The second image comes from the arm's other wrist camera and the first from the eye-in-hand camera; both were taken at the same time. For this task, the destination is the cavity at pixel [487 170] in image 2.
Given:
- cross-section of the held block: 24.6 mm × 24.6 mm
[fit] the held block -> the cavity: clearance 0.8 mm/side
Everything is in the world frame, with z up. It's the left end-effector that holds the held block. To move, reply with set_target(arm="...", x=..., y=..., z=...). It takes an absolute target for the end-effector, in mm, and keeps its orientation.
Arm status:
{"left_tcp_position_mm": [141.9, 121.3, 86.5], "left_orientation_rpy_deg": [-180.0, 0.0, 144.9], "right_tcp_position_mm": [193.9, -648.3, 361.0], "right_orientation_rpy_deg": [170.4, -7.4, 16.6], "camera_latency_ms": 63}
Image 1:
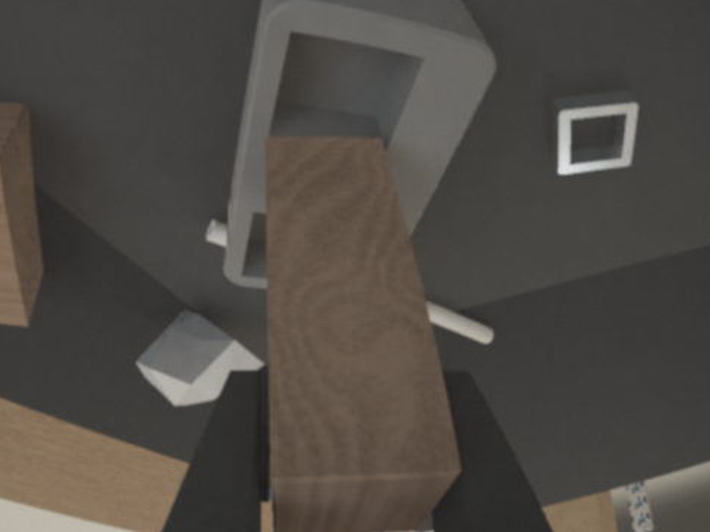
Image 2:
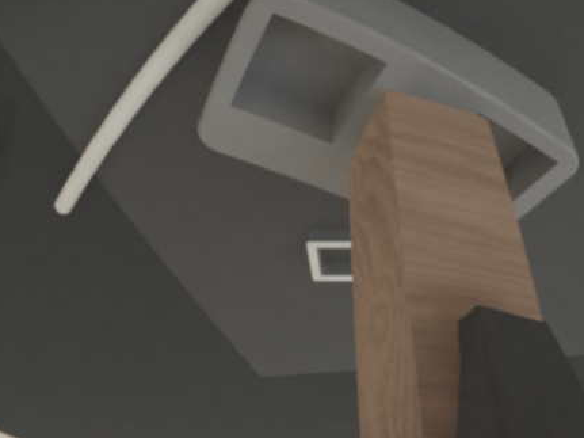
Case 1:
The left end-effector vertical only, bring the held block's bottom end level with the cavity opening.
set_target(arm="left", x=141.9, y=121.3, z=83.9)
